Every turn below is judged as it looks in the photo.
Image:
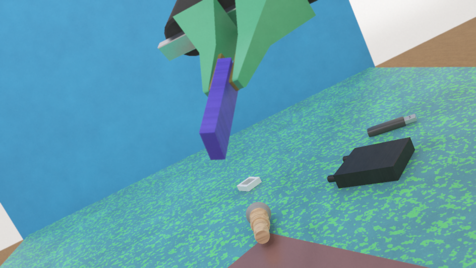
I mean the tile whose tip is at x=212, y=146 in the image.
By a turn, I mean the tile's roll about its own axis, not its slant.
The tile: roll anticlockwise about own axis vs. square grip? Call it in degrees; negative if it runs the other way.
-21

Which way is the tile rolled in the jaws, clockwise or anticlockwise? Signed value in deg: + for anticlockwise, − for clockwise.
-21
